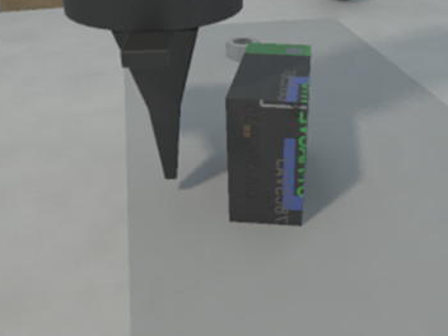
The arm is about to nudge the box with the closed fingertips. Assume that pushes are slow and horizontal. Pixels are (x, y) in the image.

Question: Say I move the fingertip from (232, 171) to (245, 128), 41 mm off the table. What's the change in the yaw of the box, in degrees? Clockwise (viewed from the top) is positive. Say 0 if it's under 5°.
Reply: 7
